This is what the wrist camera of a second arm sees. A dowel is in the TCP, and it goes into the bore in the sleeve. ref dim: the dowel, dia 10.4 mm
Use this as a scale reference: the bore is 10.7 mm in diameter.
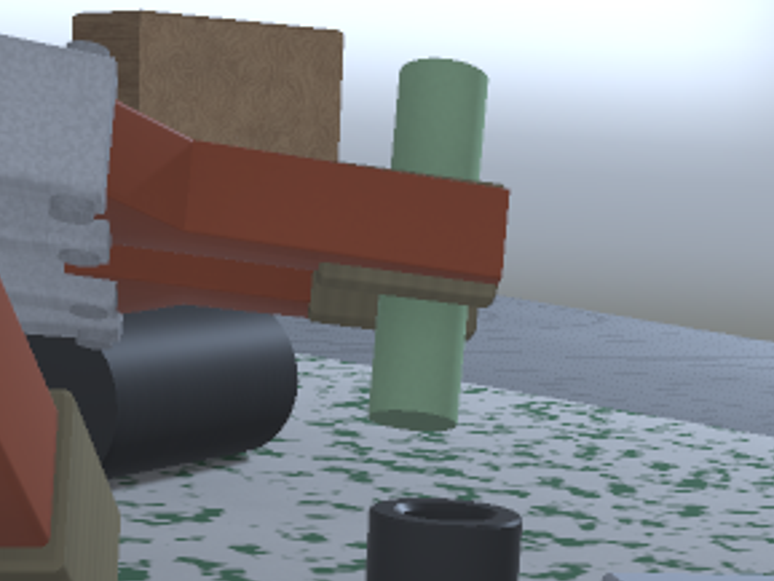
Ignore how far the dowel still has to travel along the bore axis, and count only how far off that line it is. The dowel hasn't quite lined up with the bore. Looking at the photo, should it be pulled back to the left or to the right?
It should be pulled back to the right.
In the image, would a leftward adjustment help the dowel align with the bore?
No
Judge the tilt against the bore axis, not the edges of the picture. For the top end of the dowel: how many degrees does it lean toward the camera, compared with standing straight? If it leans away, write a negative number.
-20°
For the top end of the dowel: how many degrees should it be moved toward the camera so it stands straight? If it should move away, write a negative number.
+20°
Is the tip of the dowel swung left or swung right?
It's swung left.
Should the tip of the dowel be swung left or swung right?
It should be swung right.
